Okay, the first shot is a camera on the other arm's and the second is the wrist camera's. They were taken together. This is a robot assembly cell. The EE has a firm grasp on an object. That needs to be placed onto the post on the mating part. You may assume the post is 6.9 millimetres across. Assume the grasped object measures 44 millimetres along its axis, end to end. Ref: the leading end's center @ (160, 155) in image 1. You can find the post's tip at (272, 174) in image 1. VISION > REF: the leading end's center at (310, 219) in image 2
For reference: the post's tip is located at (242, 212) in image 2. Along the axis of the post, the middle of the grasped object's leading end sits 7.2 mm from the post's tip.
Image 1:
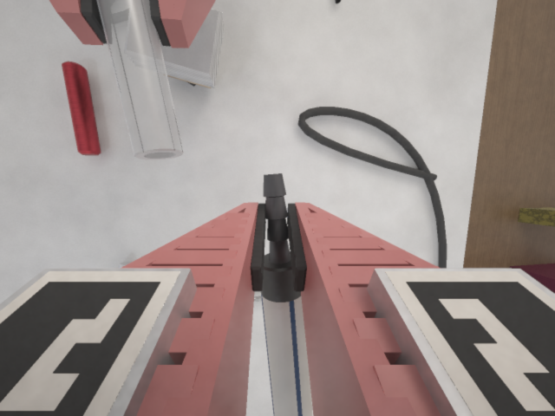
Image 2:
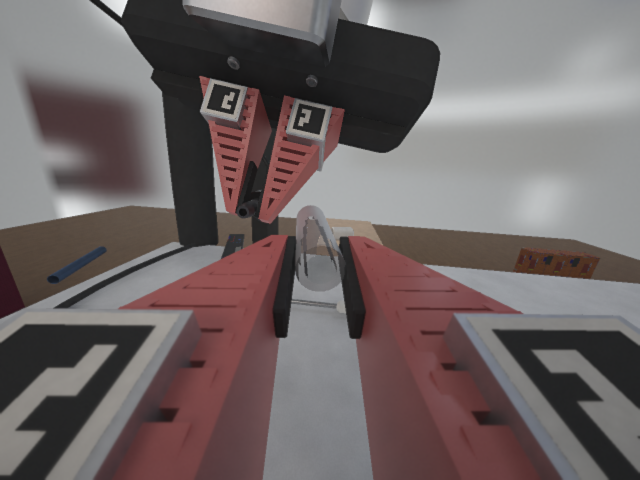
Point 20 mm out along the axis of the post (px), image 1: (266, 99)
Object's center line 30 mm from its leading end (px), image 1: (132, 31)
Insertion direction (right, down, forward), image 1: [0.08, 0.98, 0.17]
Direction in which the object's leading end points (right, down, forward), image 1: [0.17, 0.98, 0.11]
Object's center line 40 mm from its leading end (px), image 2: (319, 262)
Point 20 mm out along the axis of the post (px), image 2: (225, 221)
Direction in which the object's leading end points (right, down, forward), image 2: [-0.07, -0.35, 0.93]
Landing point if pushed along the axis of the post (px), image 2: (310, 216)
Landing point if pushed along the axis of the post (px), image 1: (165, 183)
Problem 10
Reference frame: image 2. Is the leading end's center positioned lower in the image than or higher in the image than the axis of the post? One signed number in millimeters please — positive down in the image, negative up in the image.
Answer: 1.6
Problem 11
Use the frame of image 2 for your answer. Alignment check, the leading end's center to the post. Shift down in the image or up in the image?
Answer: Up
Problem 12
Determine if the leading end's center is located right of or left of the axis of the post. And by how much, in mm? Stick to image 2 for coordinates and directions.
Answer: Right, 29.1 mm
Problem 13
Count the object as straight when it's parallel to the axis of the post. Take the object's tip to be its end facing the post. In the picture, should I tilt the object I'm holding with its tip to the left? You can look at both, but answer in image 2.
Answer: No
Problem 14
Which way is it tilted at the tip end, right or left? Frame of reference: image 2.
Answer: left
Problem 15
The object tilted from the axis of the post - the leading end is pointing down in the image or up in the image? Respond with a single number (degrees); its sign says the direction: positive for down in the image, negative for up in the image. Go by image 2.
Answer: -4
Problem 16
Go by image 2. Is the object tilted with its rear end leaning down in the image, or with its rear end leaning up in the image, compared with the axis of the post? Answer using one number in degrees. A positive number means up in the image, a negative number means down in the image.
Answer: -4
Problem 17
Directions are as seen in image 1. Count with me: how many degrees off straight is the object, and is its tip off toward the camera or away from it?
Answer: 4 degrees, toward the camera.
